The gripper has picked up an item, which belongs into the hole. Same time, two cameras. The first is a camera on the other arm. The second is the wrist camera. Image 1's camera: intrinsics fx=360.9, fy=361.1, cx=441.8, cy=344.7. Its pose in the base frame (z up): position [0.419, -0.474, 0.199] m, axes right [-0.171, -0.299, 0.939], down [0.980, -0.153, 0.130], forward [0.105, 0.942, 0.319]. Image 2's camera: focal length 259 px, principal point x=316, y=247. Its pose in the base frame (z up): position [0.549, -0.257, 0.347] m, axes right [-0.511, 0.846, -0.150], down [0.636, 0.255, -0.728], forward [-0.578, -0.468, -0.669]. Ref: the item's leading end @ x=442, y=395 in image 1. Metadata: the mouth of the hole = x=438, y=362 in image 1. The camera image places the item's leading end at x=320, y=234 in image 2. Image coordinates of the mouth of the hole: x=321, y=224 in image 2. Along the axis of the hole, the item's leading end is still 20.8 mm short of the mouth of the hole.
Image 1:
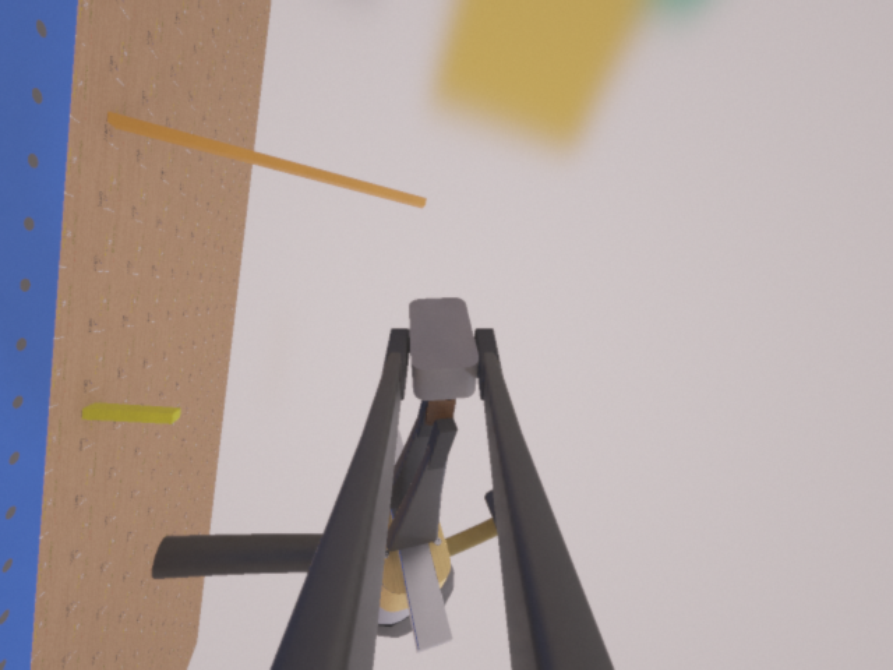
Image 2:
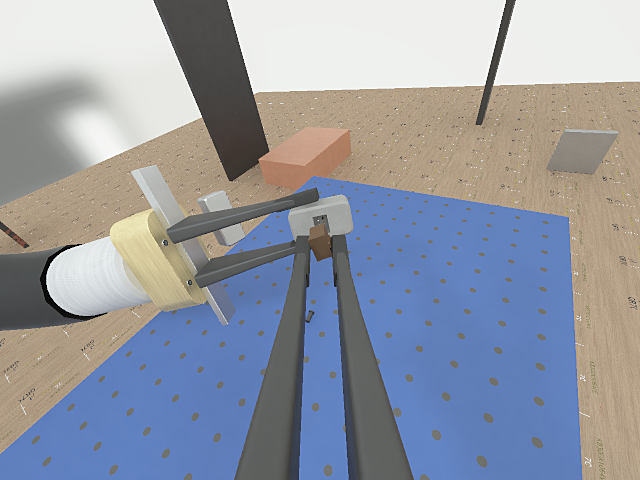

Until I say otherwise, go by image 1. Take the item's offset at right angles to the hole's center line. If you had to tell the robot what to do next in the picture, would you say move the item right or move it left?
I'd say move it left.
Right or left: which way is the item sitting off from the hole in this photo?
right
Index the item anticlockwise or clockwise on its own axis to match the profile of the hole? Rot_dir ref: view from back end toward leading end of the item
Clockwise
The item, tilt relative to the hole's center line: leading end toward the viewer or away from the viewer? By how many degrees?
2 degrees away
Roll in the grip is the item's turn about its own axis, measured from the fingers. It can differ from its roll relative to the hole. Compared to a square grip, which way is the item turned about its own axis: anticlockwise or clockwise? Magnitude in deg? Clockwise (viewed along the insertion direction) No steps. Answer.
20 degrees anticlockwise
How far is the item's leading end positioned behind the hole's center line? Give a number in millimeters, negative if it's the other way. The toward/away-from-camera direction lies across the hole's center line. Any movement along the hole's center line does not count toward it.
-0.1
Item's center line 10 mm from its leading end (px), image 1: x=440, y=410
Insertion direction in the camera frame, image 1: [0.01, -0.74, -0.67]
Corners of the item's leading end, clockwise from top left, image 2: x=309, y=227, x=323, y=222, x=331, y=240, x=317, y=245
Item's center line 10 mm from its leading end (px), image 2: x=320, y=242
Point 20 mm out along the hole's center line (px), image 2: x=321, y=236
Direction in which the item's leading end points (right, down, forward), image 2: [0.01, -0.50, 0.87]
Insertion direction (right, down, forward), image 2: [0.01, -0.42, 0.91]
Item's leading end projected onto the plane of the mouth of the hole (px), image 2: x=320, y=222
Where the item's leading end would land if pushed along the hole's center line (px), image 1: x=443, y=362
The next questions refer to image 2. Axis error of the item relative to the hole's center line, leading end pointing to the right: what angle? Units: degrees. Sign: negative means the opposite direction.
0
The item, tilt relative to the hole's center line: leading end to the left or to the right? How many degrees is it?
0 degrees
